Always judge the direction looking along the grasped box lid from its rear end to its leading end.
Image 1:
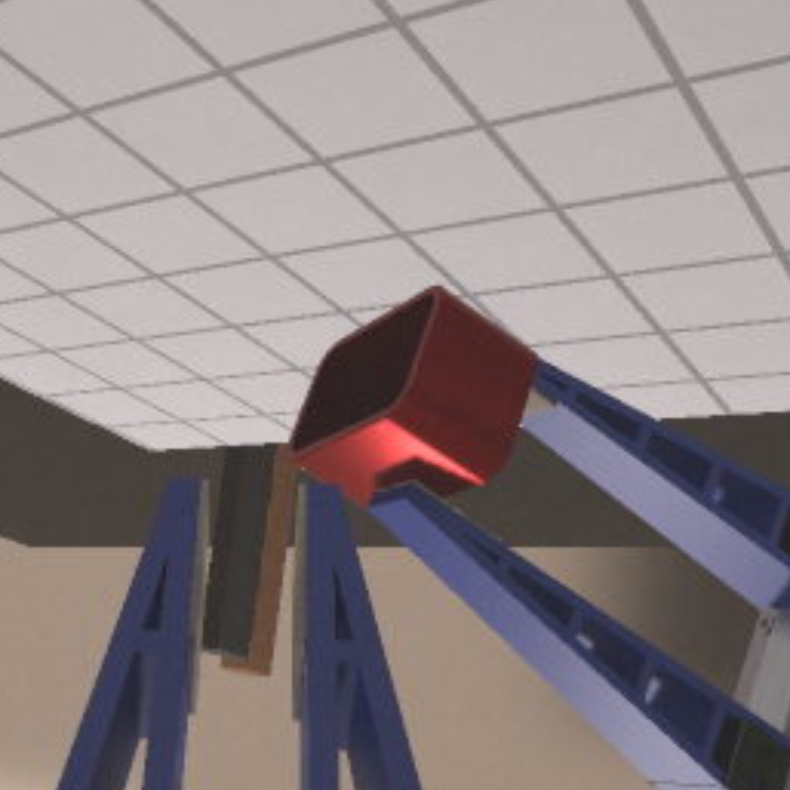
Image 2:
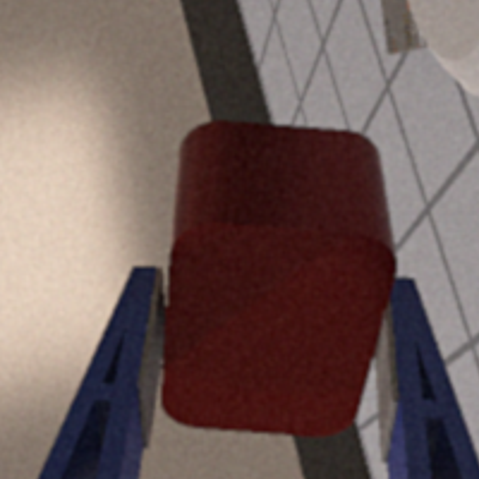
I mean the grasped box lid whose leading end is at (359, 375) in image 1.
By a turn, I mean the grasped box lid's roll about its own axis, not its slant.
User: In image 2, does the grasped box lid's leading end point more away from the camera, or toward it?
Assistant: away
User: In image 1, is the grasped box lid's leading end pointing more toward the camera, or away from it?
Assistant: toward
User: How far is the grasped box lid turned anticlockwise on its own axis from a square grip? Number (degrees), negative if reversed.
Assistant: -5
